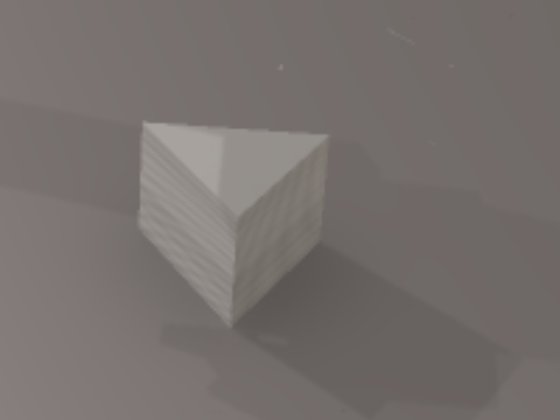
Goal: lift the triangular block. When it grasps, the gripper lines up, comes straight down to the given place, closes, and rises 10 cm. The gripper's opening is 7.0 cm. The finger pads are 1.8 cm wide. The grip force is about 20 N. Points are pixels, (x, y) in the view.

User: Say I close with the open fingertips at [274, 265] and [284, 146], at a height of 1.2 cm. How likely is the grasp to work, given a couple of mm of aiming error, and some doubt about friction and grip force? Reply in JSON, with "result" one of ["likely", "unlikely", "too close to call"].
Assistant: {"result": "unlikely"}
